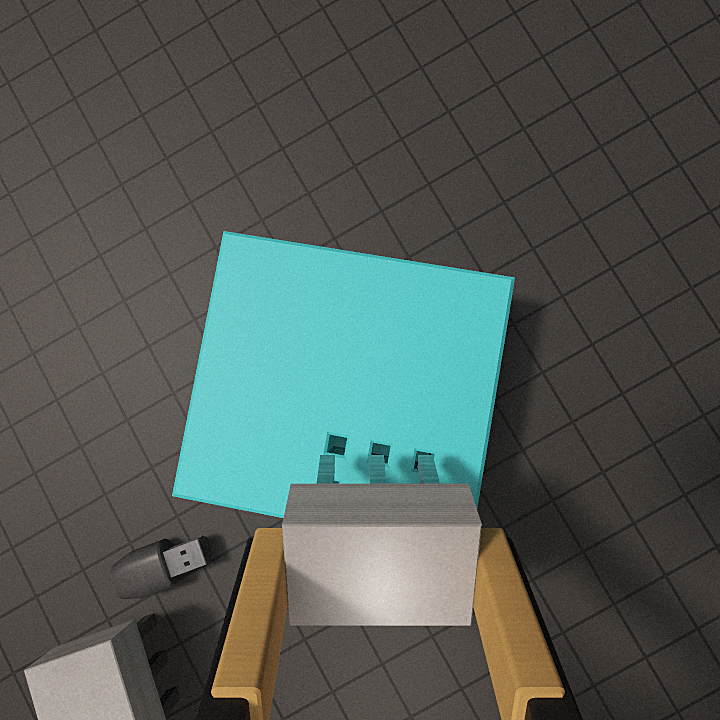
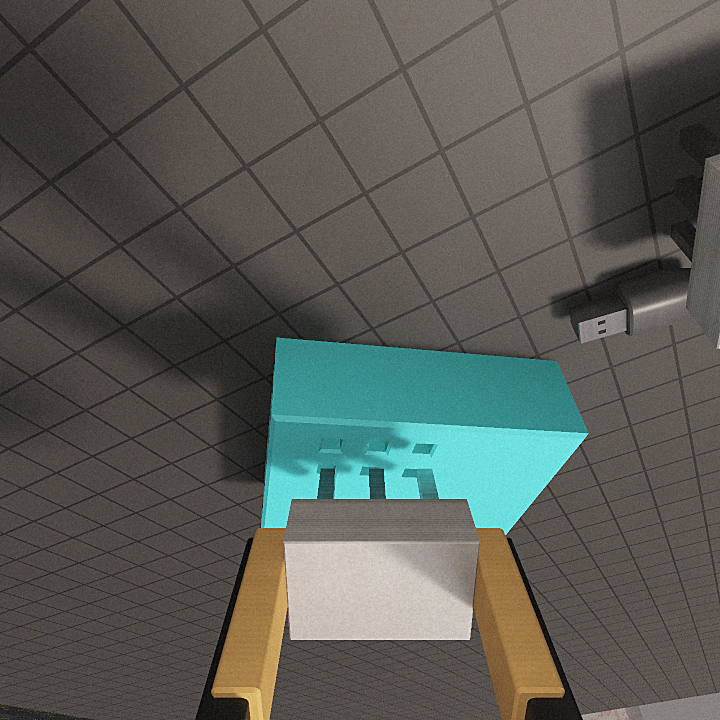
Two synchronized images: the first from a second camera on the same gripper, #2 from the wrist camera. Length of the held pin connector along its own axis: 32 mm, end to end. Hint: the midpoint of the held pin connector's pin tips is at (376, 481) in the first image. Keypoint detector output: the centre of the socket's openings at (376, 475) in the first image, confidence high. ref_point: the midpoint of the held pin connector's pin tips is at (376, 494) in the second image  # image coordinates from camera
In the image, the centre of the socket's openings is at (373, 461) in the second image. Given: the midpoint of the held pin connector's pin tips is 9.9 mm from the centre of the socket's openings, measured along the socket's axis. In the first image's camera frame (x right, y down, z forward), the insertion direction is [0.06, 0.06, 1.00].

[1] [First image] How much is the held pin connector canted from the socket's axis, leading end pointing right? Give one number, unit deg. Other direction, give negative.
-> -3

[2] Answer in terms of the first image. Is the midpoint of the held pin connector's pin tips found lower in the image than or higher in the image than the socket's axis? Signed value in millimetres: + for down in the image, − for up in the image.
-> 0.0

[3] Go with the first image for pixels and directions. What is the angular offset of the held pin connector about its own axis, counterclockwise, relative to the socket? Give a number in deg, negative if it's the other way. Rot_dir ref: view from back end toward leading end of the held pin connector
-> 9

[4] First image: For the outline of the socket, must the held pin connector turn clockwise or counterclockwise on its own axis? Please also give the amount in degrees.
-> clockwise, 9°

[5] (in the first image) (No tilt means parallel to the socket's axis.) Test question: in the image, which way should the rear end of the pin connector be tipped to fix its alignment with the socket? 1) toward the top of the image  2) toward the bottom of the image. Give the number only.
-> 1

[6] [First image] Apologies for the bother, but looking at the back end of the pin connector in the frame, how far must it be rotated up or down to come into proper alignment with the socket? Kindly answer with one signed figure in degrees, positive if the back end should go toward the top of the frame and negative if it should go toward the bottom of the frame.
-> +25°

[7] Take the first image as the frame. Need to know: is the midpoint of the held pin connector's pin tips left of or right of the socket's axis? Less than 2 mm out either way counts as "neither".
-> neither
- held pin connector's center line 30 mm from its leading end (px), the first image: (380, 570)
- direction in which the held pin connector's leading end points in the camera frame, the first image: [0.00, -0.36, 0.93]
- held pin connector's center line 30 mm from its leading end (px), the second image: (380, 585)
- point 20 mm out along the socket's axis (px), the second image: (380, 532)
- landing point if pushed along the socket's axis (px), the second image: (373, 461)
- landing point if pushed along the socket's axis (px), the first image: (377, 475)
